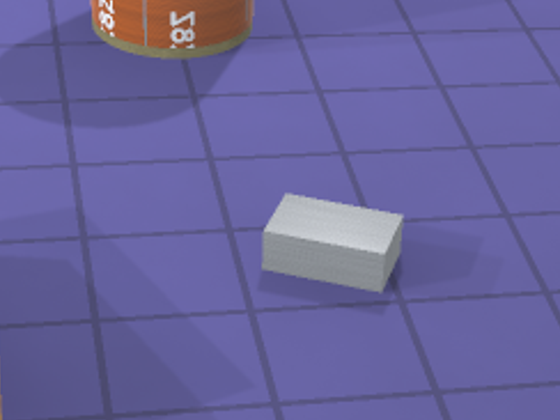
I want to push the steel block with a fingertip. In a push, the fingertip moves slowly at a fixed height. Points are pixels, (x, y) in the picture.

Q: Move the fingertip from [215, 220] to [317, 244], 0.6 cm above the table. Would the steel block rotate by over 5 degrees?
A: No
